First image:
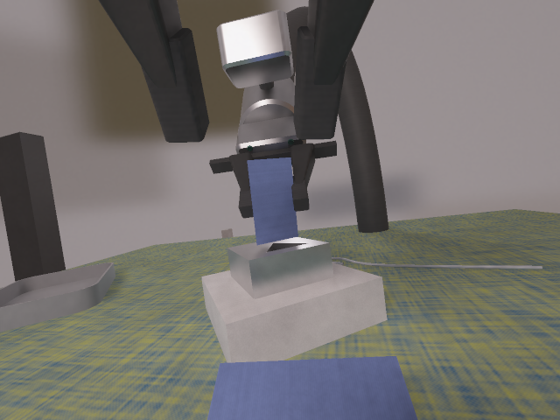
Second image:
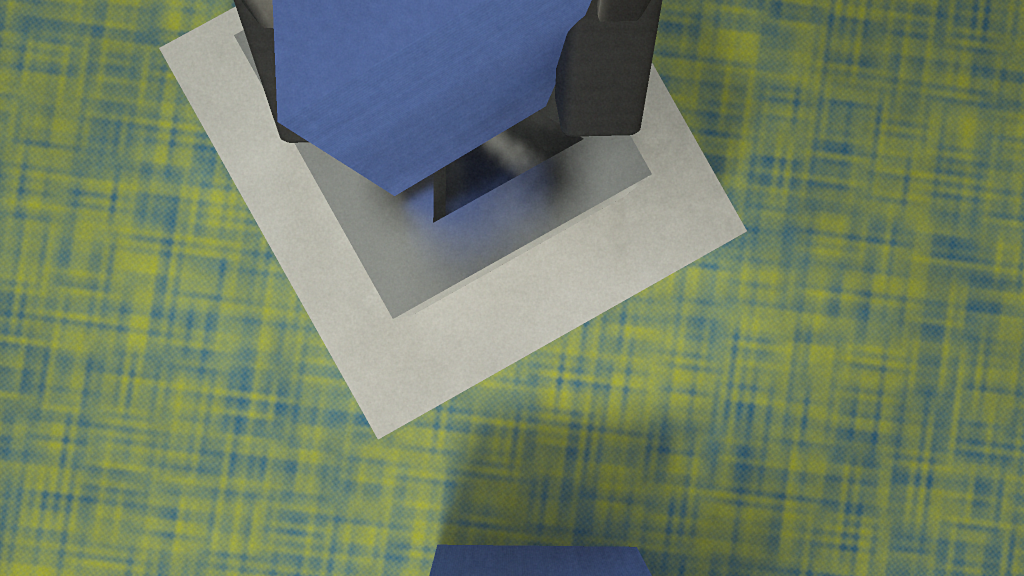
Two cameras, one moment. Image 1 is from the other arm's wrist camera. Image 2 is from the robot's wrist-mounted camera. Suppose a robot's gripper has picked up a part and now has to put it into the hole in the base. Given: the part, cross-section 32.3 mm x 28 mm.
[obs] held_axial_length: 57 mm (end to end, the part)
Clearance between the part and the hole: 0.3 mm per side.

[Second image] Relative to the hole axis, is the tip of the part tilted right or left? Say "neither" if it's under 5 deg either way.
neither

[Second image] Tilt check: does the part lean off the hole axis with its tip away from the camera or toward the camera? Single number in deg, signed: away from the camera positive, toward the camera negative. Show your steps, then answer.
Tip at (443, 106)
30 mm back along its center line: (426, 42)
If it were straight, that would be at (417, 23)
The difference has a component of 20.1 px toward the camera
At about 7.85 px/mm, that's 20.1 / 7.85 = 2.6 mm
Its upper end leans asin(2.6 / 30) = 5° that way, so its tip points away from the camera
Answer: 5

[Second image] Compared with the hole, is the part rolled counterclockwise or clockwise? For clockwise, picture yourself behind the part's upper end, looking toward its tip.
Counterclockwise

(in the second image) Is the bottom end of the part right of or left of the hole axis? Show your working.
Tip at (443, 106), hole at (484, 137)
Gap along the axis ≈ 5.4 mm
Pushed straight in, it lands at (446, 116)
Its miss has a component of 32.0 px left
Scale that way ≈ 5.21 px/mm
Offset = 32.0 / 5.21 = 6.1 mm
Answer: Left

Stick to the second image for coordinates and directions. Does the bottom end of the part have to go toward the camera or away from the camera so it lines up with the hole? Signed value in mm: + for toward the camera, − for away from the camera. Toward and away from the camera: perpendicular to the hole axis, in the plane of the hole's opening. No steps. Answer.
5.5

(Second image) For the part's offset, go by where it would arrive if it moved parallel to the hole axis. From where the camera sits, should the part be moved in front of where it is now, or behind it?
in front

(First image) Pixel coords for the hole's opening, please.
(283, 245)

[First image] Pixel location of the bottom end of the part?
(272, 238)

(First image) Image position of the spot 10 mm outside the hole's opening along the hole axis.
(281, 232)

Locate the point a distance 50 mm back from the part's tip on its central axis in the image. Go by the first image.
(265, 170)

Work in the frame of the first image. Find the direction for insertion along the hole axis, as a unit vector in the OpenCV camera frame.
[0.13, 0.99, 0.04]

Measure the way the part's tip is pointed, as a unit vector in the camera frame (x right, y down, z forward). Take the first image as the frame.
[0.10, 0.99, 0.12]

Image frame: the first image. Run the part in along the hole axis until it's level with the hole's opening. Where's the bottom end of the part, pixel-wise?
(273, 246)

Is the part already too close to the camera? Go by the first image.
No

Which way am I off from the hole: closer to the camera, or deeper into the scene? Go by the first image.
Deeper into the scene.
